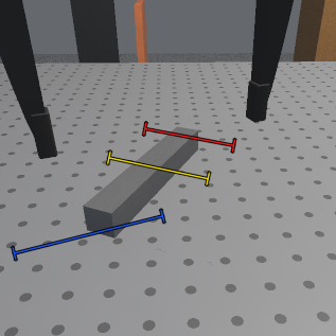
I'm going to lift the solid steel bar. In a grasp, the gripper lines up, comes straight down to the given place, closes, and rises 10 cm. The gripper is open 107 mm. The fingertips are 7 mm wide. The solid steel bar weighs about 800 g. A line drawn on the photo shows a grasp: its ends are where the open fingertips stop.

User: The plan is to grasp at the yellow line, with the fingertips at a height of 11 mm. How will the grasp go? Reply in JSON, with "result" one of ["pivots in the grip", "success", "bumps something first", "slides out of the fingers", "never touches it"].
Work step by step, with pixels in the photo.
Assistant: Open fingertips: [109, 157] and [207, 178]
Way in: clear.
The fingers overlap it by 13 mm from their tips.
Width at the pads: 25 mm
Once gripped, the pads press on it head-on.
Weight: about 800 g
Center of mass: [151, 172], 11 mm horizontally from the middle of where it's gripped
The pads can hold that.
Answer: {"result": "success"}
